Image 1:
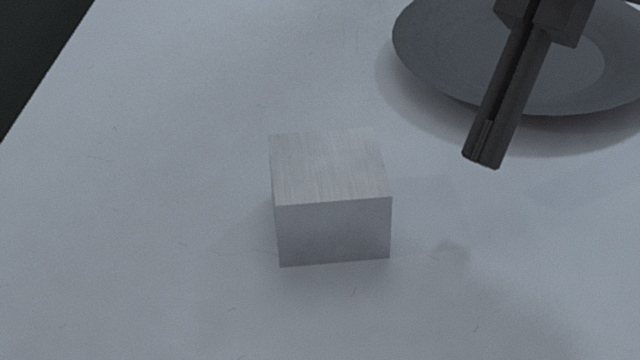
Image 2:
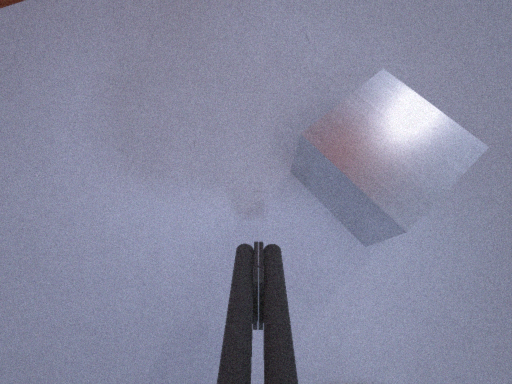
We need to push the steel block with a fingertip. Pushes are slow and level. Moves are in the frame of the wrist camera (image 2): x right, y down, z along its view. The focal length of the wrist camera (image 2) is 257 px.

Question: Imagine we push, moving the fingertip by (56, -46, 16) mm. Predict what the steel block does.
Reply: It slides along with almost no turn.

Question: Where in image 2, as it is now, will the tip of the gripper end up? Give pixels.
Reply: (376, 156)

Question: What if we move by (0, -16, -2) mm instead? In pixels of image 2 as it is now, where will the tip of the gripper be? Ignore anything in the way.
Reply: (258, 224)

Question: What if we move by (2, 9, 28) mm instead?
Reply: (261, 265)
